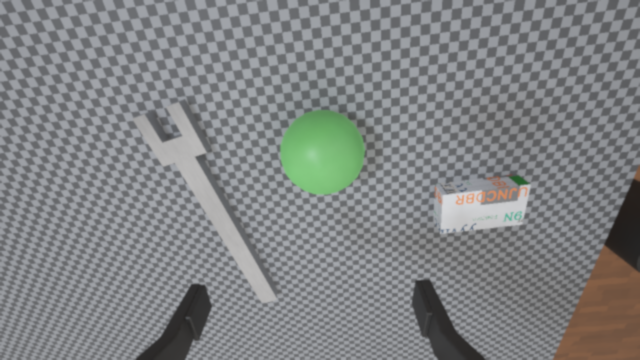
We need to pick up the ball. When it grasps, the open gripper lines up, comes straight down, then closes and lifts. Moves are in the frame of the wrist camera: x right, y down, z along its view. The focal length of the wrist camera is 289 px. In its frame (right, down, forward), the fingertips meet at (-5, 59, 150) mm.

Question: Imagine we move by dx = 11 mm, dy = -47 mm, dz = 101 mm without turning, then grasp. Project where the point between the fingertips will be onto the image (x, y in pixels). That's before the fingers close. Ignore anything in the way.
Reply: (327, 193)

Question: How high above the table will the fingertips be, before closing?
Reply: 53 mm

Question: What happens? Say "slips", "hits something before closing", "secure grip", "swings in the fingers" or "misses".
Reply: slips
